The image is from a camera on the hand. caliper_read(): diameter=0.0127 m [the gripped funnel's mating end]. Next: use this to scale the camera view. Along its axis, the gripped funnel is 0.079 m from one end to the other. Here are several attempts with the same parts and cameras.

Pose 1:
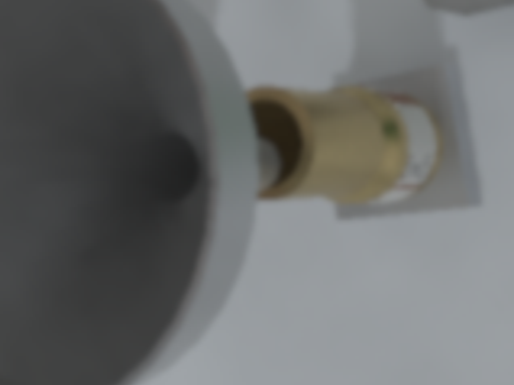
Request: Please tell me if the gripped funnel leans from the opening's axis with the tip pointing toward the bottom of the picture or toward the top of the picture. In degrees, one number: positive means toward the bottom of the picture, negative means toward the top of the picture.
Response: 0

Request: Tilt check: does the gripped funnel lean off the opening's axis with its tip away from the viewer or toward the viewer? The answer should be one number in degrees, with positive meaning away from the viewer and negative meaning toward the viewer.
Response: 14
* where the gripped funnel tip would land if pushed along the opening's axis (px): (263, 164)
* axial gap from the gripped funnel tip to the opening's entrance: 3.1 mm

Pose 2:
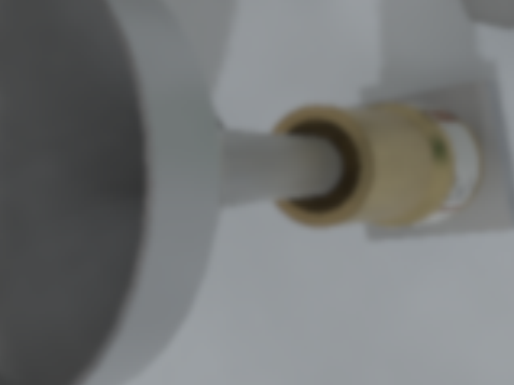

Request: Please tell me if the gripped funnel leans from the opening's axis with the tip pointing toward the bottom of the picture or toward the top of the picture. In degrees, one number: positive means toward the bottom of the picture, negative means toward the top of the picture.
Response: 0

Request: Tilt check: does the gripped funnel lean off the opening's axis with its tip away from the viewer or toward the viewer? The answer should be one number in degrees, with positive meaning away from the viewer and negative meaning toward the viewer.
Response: 0
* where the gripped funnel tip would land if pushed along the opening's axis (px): (315, 165)
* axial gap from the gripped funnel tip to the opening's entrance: 0.1 mm

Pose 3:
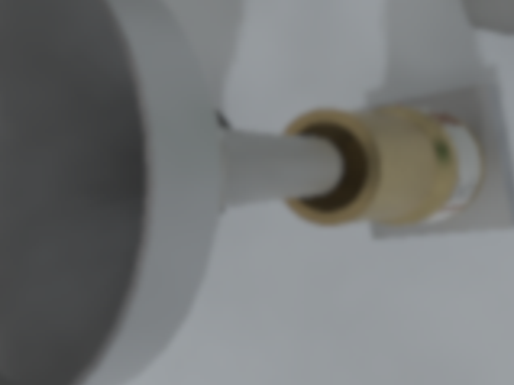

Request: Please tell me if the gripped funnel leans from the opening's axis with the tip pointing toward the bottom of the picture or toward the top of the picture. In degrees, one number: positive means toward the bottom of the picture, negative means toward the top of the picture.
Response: 0

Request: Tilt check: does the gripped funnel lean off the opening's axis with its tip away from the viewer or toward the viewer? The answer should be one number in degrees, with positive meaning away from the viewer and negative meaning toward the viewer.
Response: 0
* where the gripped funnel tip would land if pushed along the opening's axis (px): (333, 165)
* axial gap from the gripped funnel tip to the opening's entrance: 7.4 mm
